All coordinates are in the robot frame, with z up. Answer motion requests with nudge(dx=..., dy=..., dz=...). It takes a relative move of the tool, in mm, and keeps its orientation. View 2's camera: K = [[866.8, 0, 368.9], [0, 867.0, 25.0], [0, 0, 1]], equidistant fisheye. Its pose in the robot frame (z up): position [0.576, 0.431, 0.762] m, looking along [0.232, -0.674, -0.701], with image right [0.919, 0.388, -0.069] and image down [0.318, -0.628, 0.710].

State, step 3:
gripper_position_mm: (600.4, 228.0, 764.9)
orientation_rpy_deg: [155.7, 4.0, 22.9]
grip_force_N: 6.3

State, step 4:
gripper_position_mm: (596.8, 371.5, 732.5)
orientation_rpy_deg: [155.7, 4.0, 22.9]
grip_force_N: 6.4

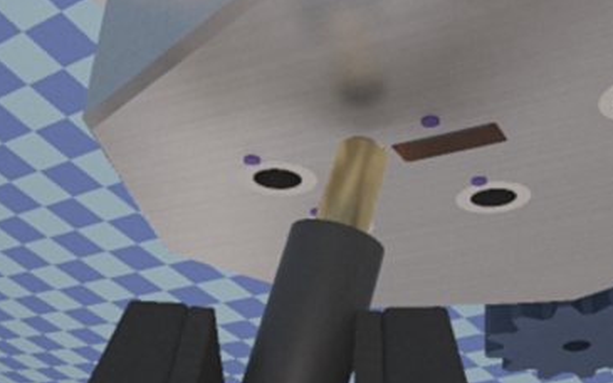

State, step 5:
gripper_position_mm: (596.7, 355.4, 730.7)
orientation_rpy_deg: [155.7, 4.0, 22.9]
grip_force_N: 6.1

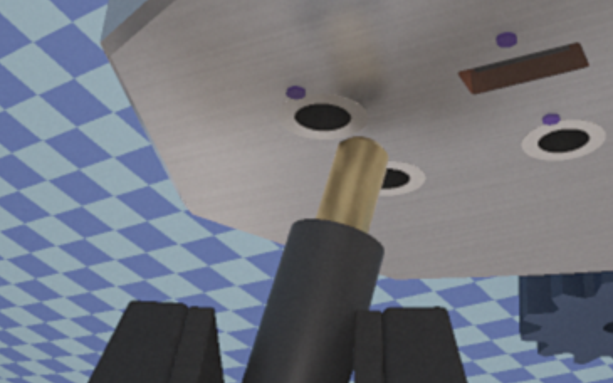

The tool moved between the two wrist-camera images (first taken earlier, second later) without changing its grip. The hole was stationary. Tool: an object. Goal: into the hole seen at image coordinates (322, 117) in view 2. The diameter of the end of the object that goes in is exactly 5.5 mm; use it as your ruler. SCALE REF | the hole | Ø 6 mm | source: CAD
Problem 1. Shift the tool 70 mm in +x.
nudge(dx=70.0, dy=0.0, dz=0.0)
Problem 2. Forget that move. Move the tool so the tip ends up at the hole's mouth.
nudge(dx=-4.8, dy=-0.6, dz=-2.4)
